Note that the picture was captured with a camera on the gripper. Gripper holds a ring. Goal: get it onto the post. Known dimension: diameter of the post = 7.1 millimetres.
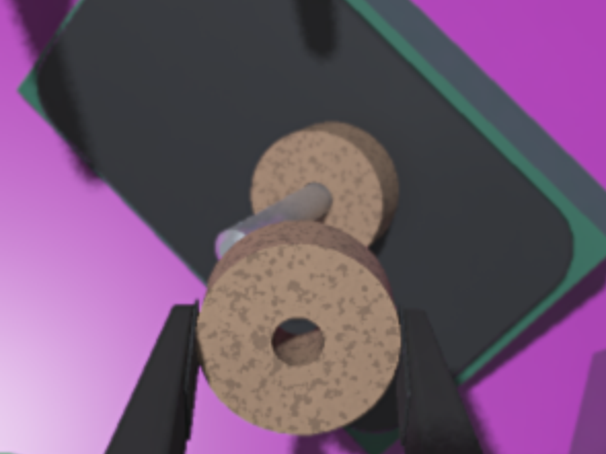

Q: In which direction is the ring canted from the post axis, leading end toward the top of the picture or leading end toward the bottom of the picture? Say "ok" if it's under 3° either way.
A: ok
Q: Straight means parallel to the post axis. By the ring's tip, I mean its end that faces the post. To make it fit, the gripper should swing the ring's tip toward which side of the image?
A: Right
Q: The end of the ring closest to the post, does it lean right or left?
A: It leans left.
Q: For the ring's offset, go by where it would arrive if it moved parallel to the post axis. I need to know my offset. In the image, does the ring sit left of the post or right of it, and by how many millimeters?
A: Right of it, 19.6 mm
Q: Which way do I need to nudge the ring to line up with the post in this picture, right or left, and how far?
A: Left, 19.6 mm
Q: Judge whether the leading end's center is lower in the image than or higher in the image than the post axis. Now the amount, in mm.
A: 2.9 mm lower
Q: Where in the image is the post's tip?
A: [230, 251]
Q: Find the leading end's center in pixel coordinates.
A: [298, 311]
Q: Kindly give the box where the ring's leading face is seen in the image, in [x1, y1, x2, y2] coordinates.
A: [204, 220, 393, 397]
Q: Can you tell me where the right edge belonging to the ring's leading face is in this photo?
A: [393, 311]
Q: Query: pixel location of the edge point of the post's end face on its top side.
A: [230, 239]
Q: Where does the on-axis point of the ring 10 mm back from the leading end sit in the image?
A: [298, 335]
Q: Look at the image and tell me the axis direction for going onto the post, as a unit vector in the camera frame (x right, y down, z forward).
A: [0.37, -0.25, 0.90]
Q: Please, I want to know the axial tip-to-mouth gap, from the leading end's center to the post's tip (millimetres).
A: 17.9
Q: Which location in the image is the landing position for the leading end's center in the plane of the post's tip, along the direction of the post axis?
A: [336, 279]
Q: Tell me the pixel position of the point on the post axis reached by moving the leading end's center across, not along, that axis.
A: [184, 279]
